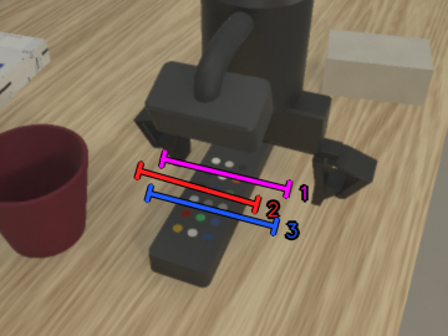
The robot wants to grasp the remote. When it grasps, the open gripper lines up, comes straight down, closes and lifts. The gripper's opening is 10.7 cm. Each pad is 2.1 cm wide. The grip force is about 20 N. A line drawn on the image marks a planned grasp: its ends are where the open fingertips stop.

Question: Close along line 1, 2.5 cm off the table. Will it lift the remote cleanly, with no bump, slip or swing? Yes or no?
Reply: No
